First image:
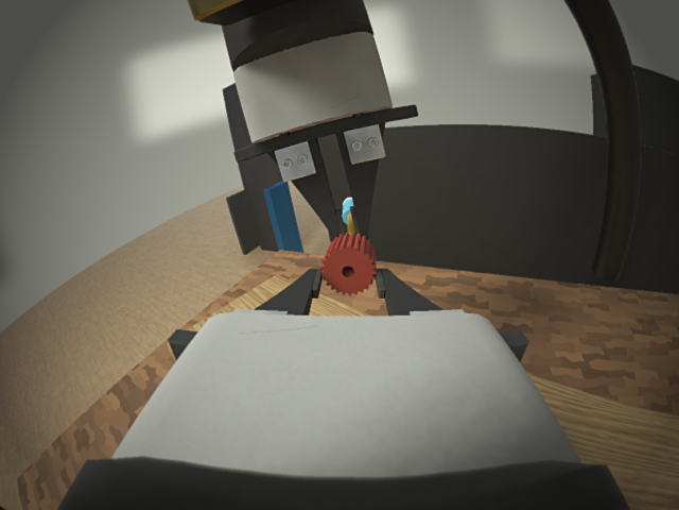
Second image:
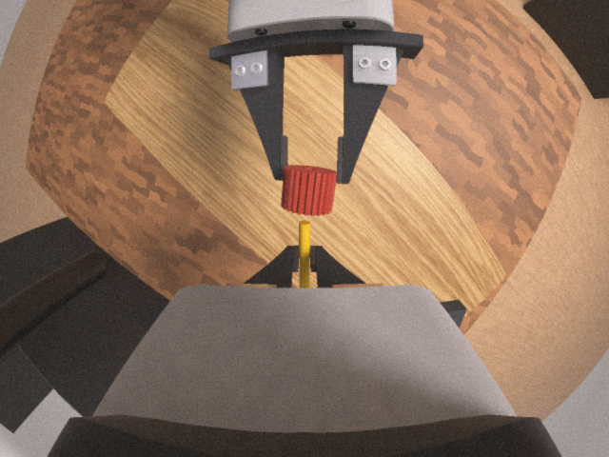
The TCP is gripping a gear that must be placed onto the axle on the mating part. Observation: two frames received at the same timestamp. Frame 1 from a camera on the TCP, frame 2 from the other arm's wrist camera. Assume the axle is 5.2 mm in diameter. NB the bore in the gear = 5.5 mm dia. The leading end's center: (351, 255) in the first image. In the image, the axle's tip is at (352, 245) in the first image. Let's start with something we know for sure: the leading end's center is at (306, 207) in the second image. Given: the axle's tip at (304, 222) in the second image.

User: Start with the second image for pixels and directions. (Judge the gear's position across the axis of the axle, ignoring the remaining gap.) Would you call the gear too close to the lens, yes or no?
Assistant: No
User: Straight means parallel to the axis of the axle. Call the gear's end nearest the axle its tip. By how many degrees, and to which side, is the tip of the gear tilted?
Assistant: 6° to the left
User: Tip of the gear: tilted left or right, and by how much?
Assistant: Left by 6°
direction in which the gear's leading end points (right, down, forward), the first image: [0.13, -0.39, 0.91]
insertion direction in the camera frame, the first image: [0.03, -0.35, 0.94]
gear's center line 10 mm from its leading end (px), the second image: (308, 186)
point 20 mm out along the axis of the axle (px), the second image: (304, 179)
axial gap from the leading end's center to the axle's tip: 0.006 m
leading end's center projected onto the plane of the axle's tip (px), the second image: (306, 220)
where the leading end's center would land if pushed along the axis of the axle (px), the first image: (351, 250)
